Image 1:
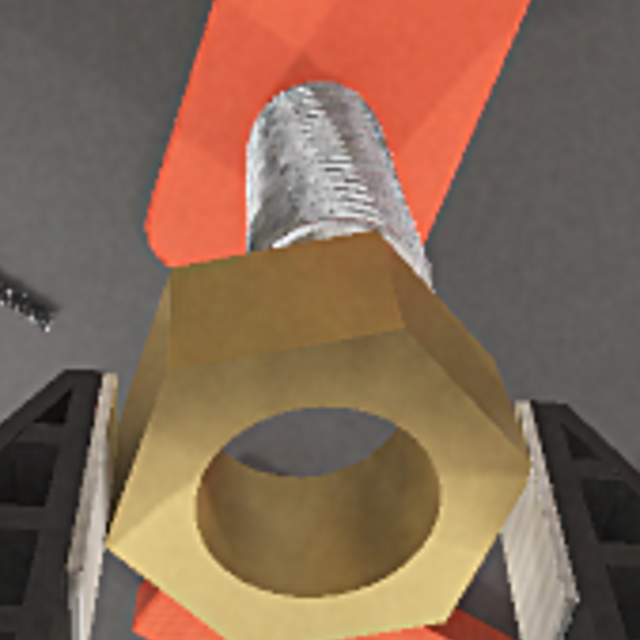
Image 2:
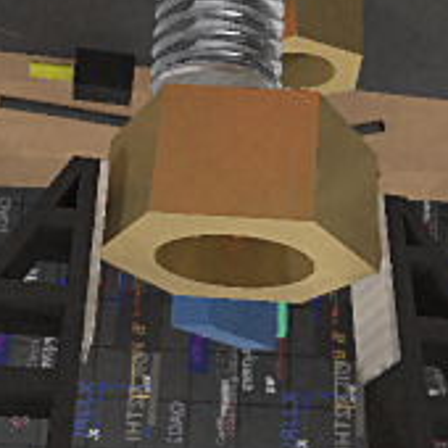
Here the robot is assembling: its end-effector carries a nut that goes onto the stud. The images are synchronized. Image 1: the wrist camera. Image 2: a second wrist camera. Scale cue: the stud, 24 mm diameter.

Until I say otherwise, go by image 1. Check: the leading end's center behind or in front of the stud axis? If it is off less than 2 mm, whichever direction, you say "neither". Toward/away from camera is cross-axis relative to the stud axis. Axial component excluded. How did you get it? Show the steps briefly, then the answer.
Image 1: leading end at (303, 392), stud at (340, 310)
Image 2: leading end at (243, 146), stud at (214, 98)
Let g be the gap along the axis, d the offset away from image 1's camera, and s the offset to the right in image 1
s ≈ -5.4 mm
In image 1 it looks 8.7 mm out along the axis: 0.42 g + 0.91 d + 0.04 s = 8.7
In image 2 it looks 7.6 mm out along the axis: 0.91 g - 0.41 d = 7.6
Solving: g = 10.6 mm, d = 4.9 mm
=> behind
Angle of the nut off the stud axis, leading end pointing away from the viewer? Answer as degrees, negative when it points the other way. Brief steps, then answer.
If it were straight, the nut would be seen about 29° from end-on
It's seen about 35° from end-on
Its rear end leans 35 - 29 = 6° away from the viewer, so its leading end points toward the viewer
=> -6
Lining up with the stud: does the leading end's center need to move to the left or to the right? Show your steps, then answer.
Leading end at (303, 392), stud at (340, 310)
Gap along the axis ≈ 10.6 mm
Pushed straight on, it lands at (300, 351)
Its miss has a component of 43.6 px to the left
Scale that way ≈ 8.14 px/mm
Offset = 43.6 / 8.14 = 5.4 mm
=> right
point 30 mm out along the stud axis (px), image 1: (358, 438)
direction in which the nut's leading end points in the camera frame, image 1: [-0.06, -0.55, 0.83]
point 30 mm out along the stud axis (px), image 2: (203, 266)
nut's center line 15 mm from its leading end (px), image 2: (236, 231)
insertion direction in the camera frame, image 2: [0.05, -0.94, 0.34]
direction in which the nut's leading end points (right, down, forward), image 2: [0.07, -0.90, 0.44]
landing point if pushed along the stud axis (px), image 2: (246, 88)
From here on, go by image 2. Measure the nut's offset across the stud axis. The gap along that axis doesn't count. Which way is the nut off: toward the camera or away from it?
Toward the camera, 4.9 mm.
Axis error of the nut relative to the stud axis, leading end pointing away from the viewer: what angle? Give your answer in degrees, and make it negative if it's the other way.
6
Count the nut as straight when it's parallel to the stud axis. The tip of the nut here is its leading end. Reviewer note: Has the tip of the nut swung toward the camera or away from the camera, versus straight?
The tip has swung 6° away from the camera.
